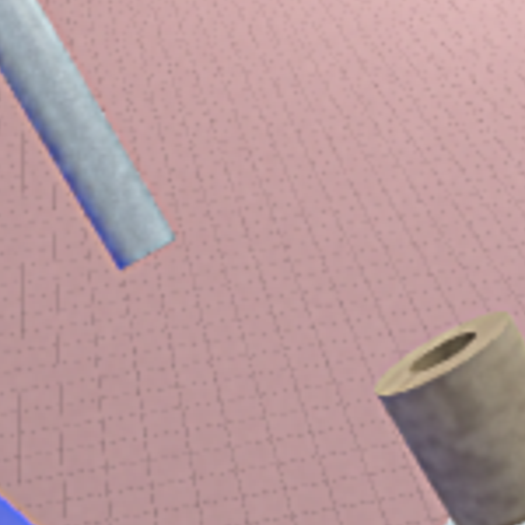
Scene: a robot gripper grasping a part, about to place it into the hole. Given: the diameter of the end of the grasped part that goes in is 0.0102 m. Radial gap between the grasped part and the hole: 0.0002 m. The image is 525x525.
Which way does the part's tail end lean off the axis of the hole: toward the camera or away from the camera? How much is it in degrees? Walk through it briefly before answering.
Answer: If it were straight, the part would be seen about 87° from end-on
It's seen about 91° from end-on
Its tail end leans 91 - 87 = 4° away from the camera, so its leading end points toward the camera
=> 4 degrees away

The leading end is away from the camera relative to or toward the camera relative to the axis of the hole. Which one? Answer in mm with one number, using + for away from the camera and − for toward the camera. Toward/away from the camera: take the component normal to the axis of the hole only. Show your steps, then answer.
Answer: Leading end at (148, 254), hole at (442, 352)
Gap along the axis ≈ 29.9 mm
Pushed straight in, it lands at (248, 414)
Its miss has a component of 47.1 px away from the camera
Scale that way ≈ 1.39 px/mm
Offset = 47.1 / 1.39 = 33.9 mm
=> 33.9

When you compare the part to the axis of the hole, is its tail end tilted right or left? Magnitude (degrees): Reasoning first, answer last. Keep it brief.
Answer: Leading end at (148, 254)
30 mm back along its center line: (46, 83)
If it were straight, that would be at (41, 83)
The difference has a component of 3.8 px right
At about 6.65 px/mm, that's 3.8 / 6.65 = 0.6 mm
Its tail end leans asin(0.6 / 30) = 1° that way, so its leading end points left
=> 1 degree right

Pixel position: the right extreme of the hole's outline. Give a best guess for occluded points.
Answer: (474, 332)

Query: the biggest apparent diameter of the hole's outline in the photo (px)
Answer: 77

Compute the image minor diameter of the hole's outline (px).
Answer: 18

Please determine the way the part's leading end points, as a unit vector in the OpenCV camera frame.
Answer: [0.48, 0.86, 0.15]

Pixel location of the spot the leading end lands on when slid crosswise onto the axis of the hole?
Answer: (331, 161)
